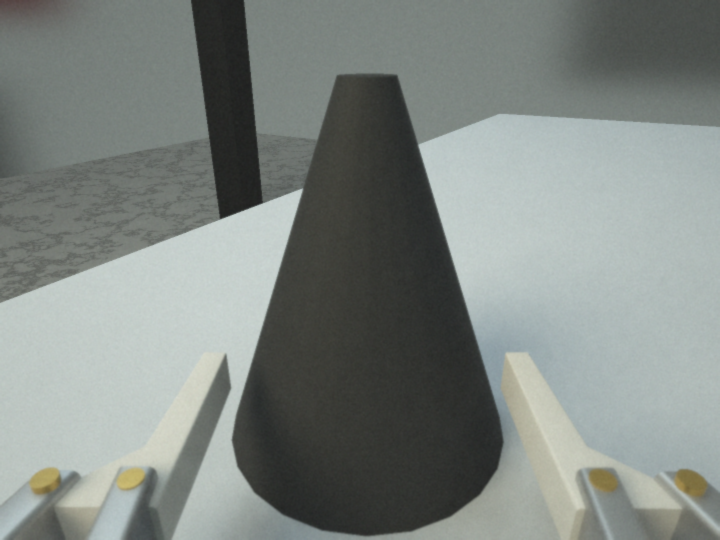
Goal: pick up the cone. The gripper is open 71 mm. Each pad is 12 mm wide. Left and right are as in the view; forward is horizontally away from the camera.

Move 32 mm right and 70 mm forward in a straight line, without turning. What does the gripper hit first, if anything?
The cone
